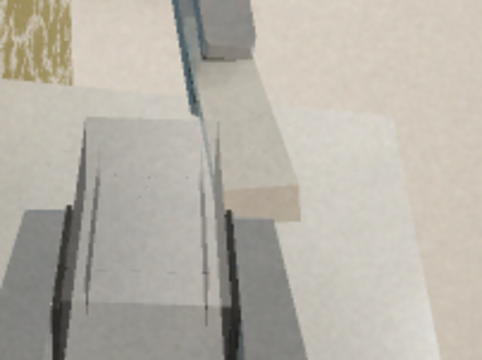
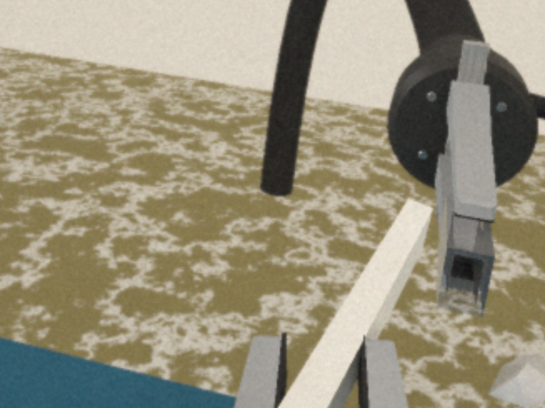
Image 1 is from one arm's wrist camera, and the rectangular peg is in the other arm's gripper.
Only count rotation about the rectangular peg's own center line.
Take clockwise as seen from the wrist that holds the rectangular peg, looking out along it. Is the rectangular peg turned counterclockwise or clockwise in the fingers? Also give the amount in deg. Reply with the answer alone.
Clockwise, 9 deg
